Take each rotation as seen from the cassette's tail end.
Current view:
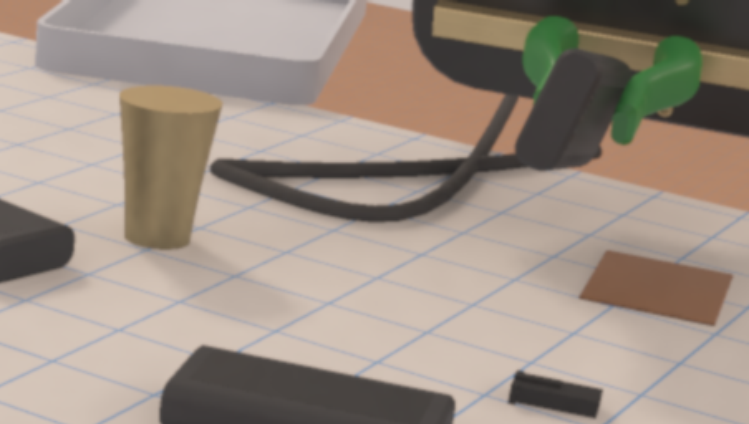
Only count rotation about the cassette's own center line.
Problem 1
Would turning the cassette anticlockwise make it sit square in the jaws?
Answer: no
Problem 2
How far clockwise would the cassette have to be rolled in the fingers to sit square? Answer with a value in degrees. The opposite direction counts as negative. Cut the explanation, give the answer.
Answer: 15
